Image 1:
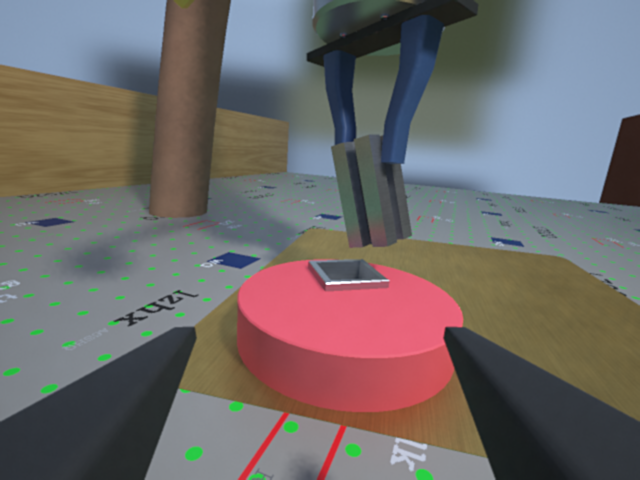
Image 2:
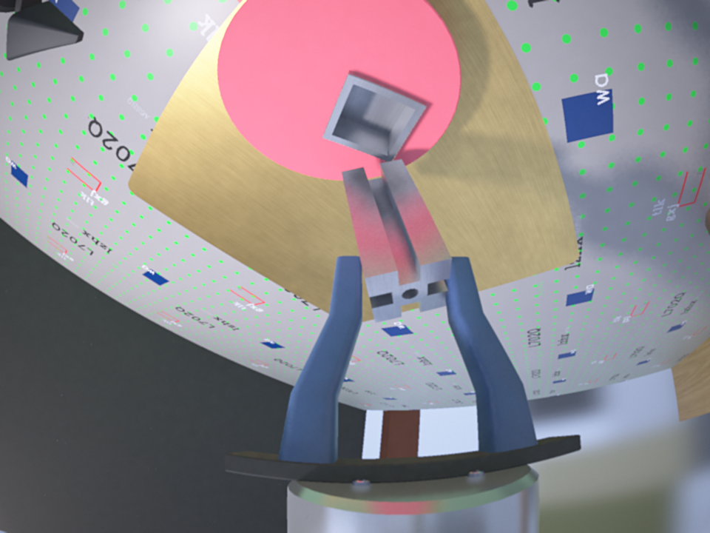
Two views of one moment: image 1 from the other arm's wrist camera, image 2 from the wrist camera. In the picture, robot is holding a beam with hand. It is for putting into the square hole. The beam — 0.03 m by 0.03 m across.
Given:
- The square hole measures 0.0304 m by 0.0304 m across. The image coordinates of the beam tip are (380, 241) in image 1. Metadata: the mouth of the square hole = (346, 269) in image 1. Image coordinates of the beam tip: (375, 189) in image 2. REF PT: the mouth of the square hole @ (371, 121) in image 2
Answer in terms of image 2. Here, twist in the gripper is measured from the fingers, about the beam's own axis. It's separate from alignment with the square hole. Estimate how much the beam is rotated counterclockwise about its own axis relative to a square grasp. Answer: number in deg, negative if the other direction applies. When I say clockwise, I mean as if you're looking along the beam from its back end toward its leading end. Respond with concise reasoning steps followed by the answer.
Across its leading end, its midline runs from (346, 195) to (403, 183)
Square in the fingers, that would run from (346, 192) to (403, 187)
So it's rolled about 9° counterclockwise
Final answer: 9

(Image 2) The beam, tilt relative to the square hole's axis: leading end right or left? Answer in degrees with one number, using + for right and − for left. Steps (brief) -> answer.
Leading end at (375, 189)
50 mm back along its center line: (399, 260)
If it were straight, that would be at (367, 271)
The difference has a component of 29.9 px right
At about 2.46 px/mm, that's 29.9 / 2.46 = 12.2 mm
Its back end leans asin(12.2 / 50) = 14° that way, so its leading end points left
Final answer: -14

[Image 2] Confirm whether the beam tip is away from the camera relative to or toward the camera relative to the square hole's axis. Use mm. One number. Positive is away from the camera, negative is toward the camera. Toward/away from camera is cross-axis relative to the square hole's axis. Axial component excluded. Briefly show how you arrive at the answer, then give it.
Image 2: leading end at (375, 189), square hole at (371, 121)
Image 1: leading end at (380, 241), square hole at (346, 269)
Let g be the gap along the axis, d the offset away from image 2's camera, and s the offset to the right in image 2
s ≈ 5.4 mm
In image 2 it looks 34.1 mm out along the axis: 0.5 g + 0.87 d - 0.03 s = 34.1
In image 1 it looks 20.7 mm out along the axis: 0.94 g + 0.22 d + 0.25 s = 20.7
Solving: g = 13.1 mm, d = 31.8 mm
Final answer: 31.8

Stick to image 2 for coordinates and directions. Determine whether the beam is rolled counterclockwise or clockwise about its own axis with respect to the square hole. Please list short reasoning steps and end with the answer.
Across its leading end, its midline runs from (346, 195) to (403, 183)
Matched to the square hole, that would run from (348, 183) to (400, 196)
So it's rolled about 30° counterclockwise
Final answer: Counterclockwise

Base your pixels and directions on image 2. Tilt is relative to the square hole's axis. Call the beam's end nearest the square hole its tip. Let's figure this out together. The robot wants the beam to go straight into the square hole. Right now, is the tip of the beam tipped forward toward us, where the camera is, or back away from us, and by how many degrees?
Back away from us, 8 degrees.

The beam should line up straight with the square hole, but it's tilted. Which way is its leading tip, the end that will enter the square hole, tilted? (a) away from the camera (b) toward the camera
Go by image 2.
a
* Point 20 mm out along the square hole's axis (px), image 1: (349, 238)
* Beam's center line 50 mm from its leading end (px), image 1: (367, 166)
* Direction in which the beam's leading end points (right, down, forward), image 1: [0.19, 0.97, 0.14]
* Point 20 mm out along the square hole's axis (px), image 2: (368, 144)
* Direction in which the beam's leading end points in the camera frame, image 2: [-0.16, -0.76, 0.63]
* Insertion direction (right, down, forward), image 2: [0.09, -0.84, 0.54]
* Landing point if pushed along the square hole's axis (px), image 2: (376, 173)
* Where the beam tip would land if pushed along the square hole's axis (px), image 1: (378, 260)
